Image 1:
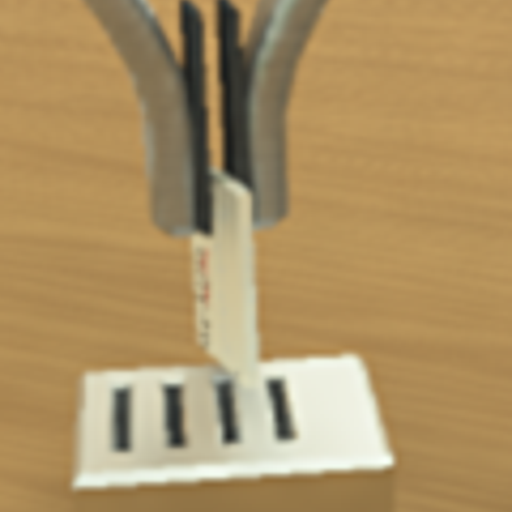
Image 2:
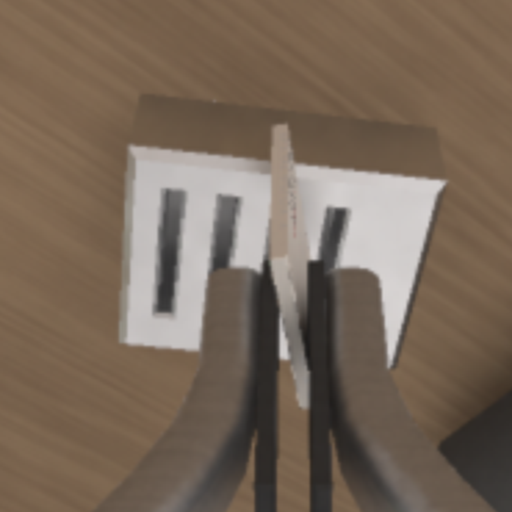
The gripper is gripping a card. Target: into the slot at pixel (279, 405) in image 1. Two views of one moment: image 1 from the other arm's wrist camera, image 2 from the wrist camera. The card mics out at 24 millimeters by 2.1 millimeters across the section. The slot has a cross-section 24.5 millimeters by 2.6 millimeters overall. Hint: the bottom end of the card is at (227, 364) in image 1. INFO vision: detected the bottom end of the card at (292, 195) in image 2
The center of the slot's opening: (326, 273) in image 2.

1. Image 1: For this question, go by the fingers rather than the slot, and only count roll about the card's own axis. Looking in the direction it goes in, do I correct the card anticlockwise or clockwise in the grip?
clockwise
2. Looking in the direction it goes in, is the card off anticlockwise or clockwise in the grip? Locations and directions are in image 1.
anticlockwise
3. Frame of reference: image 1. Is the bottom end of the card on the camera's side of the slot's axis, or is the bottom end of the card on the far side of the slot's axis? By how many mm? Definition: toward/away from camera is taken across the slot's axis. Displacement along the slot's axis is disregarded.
far side, 14 mm
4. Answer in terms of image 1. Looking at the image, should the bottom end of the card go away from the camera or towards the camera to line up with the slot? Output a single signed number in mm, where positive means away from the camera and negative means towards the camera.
-14
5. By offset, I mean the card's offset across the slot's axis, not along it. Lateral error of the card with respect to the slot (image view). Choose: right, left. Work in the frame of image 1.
Left
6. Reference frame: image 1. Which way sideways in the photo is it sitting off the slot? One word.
left
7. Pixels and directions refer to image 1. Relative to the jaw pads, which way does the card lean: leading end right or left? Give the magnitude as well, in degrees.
0°
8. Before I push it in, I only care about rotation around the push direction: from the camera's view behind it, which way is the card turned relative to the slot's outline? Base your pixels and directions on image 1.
Counterclockwise
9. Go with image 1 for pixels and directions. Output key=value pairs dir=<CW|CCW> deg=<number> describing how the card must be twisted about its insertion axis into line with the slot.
dir=CW deg=16
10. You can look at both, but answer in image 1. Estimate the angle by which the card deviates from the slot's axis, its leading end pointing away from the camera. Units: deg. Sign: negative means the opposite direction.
-3
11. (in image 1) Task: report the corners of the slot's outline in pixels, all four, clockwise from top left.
(265, 374), (281, 373), (294, 438), (277, 439)
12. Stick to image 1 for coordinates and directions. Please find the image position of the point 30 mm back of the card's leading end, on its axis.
(218, 186)
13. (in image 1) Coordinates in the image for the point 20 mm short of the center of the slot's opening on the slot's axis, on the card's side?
(275, 285)
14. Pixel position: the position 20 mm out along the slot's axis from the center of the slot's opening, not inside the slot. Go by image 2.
(329, 364)
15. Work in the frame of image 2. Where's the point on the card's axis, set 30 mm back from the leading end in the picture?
(293, 327)
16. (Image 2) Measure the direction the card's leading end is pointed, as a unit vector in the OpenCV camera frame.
[0.00, -0.56, 0.83]
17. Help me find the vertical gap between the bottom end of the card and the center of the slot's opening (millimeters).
1 mm
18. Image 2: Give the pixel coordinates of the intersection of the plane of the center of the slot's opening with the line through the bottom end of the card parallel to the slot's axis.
(292, 191)
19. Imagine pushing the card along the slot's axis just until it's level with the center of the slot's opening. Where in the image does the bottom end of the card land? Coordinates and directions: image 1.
(228, 370)
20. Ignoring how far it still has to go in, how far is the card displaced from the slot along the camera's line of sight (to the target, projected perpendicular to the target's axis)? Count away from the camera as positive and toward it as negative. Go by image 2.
-16 mm
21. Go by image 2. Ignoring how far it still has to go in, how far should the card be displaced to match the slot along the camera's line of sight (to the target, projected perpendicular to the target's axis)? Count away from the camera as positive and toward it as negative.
+16 mm
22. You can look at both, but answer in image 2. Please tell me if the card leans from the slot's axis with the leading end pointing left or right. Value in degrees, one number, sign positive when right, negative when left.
0
